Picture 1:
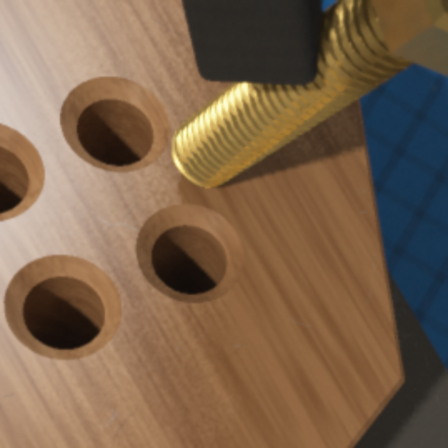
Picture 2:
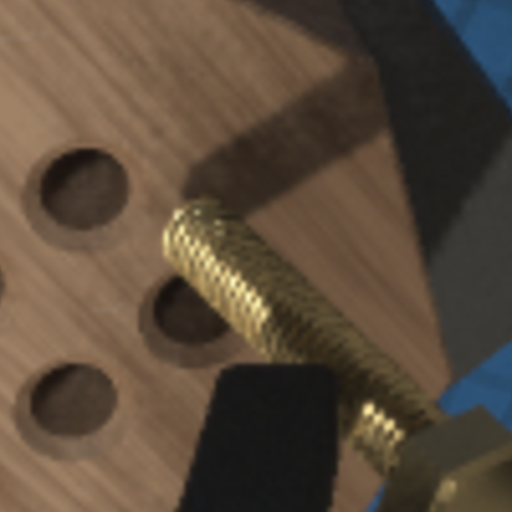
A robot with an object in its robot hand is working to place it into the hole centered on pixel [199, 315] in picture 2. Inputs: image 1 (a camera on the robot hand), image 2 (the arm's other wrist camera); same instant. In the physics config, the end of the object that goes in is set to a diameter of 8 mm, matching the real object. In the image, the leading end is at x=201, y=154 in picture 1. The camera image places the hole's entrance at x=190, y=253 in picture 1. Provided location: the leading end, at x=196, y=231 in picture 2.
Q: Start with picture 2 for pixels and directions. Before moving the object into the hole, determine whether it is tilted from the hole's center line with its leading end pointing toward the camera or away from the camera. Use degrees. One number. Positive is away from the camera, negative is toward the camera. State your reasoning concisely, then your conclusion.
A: Leading end at x=196, y=231
30 mm back along its center line: x=362, y=394
If it were straight, that would be at x=246, y=384
The difference has a component of 59.6 px away from the camera
At about 9.85 px/mm, that's 59.6 / 9.85 = 6.1 mm
Its tail end leans asin(6.1 / 30) = 12° that way, so its leading end points toward the camera
Answer: -12
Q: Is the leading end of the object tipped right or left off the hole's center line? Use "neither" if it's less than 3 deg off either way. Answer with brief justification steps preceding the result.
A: Leading end at x=196, y=231
30 mm back along its center line: x=362, y=394
If it were straight, that would be at x=246, y=384
The difference has a component of 109.5 px right
At about 11.68 px/mm, that's 109.5 / 11.68 = 9.4 mm
Its tail end leans asin(9.4 / 30) = 18° that way, so its leading end points left
Answer: Left
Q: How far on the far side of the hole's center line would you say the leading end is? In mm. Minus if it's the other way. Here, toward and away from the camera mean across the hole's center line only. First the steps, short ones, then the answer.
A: Picture 2: leading end at x=196, y=231, hole at x=199, y=315
Picture 1: leading end at x=201, y=154, hole at x=190, y=253
Let g be the gap along the axis, d the offset away from picture 2's camera, and s the offset to the right in picture 2
s ≈ 2.2 mm
In picture 2 it looks -8.0 mm out along the axis: 0.49 g + 0.87 d - 0.01 s = -8.0
In picture 1 it looks 11.2 mm out along the axis: 0.44 g - 0.86 d + 0.26 s = 11.2
Solving: g = 3.0 mm, d = -10.8 mm
Answer: -10.8
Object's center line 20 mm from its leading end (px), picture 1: x=288, y=93
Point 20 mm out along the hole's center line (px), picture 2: x=229, y=417
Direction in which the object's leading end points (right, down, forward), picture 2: [-0.59, -0.45, 0.67]
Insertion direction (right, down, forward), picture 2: [-0.27, -0.40, 0.87]
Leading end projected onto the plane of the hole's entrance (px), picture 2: x=192, y=218
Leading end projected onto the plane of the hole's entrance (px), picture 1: x=199, y=167
